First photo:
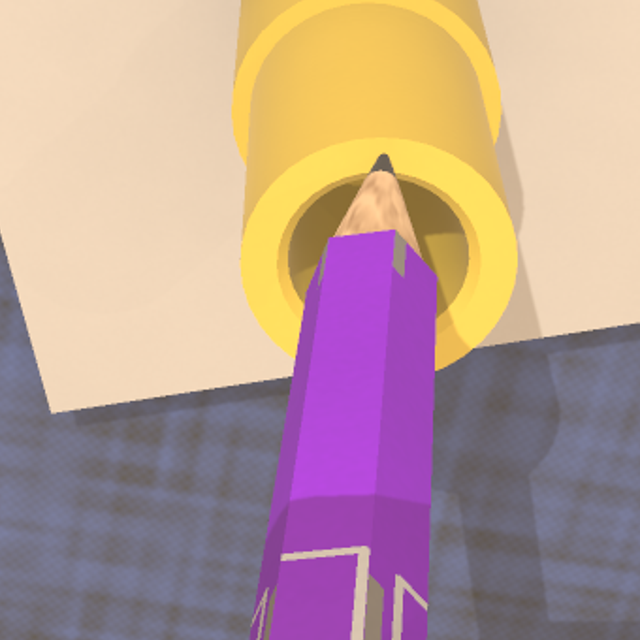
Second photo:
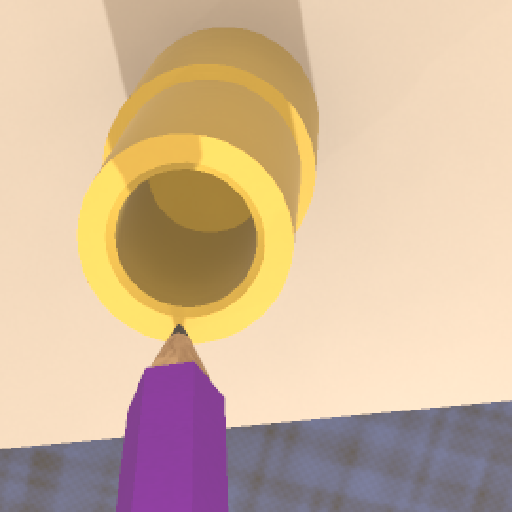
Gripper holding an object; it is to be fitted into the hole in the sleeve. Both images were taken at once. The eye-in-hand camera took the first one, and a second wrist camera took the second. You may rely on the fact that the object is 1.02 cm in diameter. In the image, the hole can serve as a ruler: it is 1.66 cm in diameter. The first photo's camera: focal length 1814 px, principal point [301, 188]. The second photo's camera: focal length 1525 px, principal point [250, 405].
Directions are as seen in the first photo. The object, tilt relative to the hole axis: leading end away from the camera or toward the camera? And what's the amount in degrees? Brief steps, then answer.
Leading end at [383, 158]
50 mm back along its center line: [352, 483]
If it were straight, that would be at [416, 487]
The difference has a component of 7.6 px toward the camera
At about 13.1 px/mm, that's 7.6 / 13.1 = 0.6 mm
Its rear end leans asin(0.6 / 50) = 1° that way, so its leading end points away from the camera
Answer: 1° away
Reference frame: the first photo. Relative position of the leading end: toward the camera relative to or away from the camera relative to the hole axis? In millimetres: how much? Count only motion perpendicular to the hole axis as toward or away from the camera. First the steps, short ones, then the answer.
The first photo: leading end at [383, 158], hole at [378, 264]
The second photo: leading end at [179, 328], hole at [185, 241]
Let g be the gap along the axis, d the offset away from the first photo's camera, and s the offset to the right in the first photo
s ≈ 1.3 mm
In the first photo it looks -9.2 mm out along the axis: 0.47 g + 0.88 d - 0.01 s = -9.2
In the second photo it looks 9.9 mm out along the axis: 0.29 g - 0.89 d + 0.35 s = 9.9
Solving: g = 0.2 mm, d = -10.5 mm
Answer: 10.5 mm toward
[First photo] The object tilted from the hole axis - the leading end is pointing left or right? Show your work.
Leading end at [383, 158]
50 mm back along its center line: [352, 483]
If it were straight, that would be at [416, 487]
The difference has a component of 63.5 px left
At about 15.77 px/mm, that's 63.5 / 15.77 = 4.0 mm
Its rear end leans asin(4.0 / 50) = 5° that way, so its leading end points right
Answer: right
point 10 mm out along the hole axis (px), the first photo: [383, 318]
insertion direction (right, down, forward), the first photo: [0.00, -0.43, 0.90]
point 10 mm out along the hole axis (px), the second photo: [176, 266]
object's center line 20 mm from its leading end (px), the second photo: [176, 391]
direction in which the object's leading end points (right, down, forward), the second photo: [-0.03, -0.38, 0.92]
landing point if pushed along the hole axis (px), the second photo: [179, 328]
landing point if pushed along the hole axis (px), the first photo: [383, 157]
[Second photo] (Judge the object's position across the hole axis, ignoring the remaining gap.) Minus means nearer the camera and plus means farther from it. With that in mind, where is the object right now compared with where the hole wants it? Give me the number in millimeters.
+10.4 mm
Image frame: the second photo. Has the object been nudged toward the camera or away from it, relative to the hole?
Away from it
